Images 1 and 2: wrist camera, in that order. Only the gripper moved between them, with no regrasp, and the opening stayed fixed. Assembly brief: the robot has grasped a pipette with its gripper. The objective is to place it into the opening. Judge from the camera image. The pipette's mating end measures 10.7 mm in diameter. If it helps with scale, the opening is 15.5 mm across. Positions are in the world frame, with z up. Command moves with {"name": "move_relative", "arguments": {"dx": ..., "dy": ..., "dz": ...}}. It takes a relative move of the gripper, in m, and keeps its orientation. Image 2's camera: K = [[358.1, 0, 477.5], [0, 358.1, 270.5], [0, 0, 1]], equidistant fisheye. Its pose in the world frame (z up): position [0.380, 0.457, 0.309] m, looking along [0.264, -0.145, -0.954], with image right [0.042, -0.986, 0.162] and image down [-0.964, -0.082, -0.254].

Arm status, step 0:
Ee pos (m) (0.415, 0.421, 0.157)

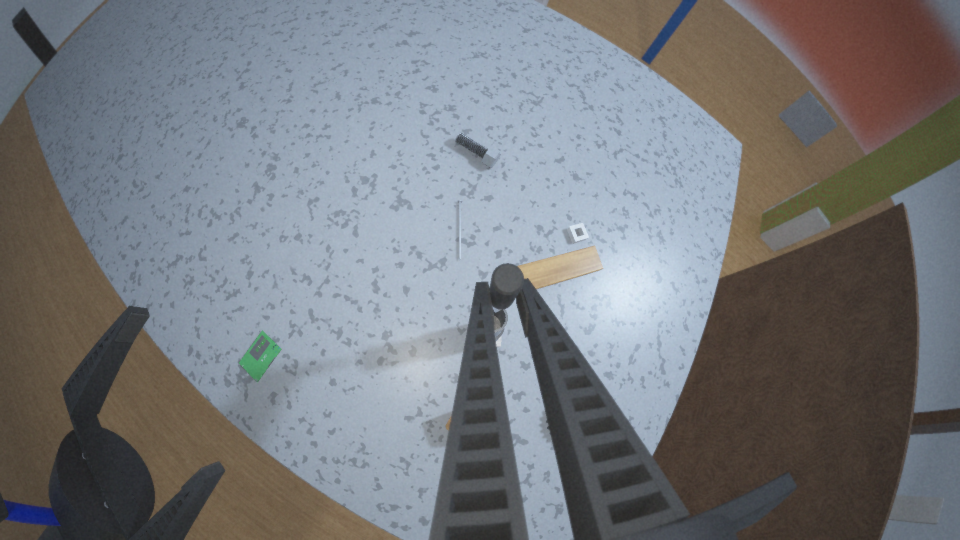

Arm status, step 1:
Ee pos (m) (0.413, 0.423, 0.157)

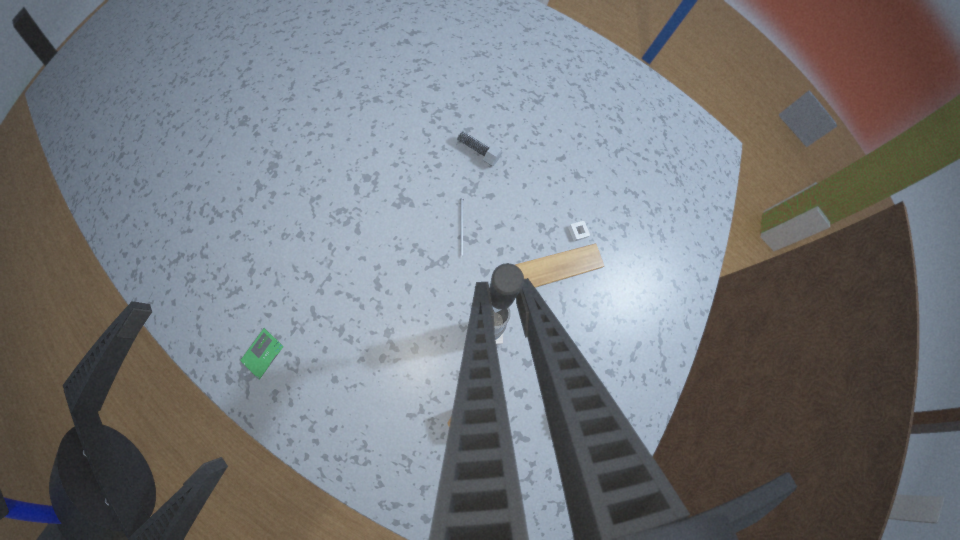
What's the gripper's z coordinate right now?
0.157
